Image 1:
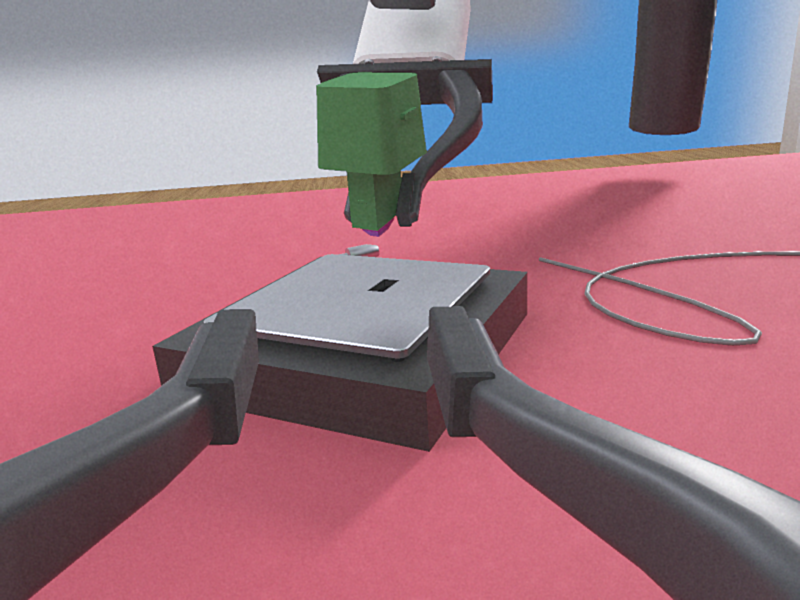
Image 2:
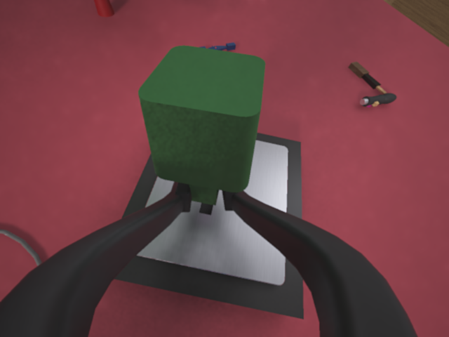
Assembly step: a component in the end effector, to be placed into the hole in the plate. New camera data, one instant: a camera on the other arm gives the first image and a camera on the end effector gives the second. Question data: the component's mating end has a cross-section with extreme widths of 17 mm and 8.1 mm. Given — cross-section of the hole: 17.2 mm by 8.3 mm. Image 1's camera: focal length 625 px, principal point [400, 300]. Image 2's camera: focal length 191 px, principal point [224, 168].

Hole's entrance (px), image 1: [383, 285]
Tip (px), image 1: [379, 232]
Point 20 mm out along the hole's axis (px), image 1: [380, 243]
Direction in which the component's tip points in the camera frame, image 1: [0.06, 0.88, 0.47]
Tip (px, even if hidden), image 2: [209, 187]
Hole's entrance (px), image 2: [207, 201]
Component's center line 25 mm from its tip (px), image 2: [209, 160]
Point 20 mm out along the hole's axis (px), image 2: [208, 190]
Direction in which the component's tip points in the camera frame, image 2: [-0.06, 0.59, 0.81]
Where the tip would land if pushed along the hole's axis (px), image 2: [208, 201]
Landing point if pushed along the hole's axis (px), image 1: [383, 285]
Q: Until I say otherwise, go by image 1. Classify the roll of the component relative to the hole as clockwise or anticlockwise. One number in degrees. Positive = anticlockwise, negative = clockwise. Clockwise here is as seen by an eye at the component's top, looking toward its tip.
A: 0
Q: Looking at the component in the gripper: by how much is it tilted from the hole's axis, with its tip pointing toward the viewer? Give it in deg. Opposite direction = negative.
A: -8
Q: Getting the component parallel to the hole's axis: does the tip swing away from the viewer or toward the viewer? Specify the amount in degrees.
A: 8 degrees toward
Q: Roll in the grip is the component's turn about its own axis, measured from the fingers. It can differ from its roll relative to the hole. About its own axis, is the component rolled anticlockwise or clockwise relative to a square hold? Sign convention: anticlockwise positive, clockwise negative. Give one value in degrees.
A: -14
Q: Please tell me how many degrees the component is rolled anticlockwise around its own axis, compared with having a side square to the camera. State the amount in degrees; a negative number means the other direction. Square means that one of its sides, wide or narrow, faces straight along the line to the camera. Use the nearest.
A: -28
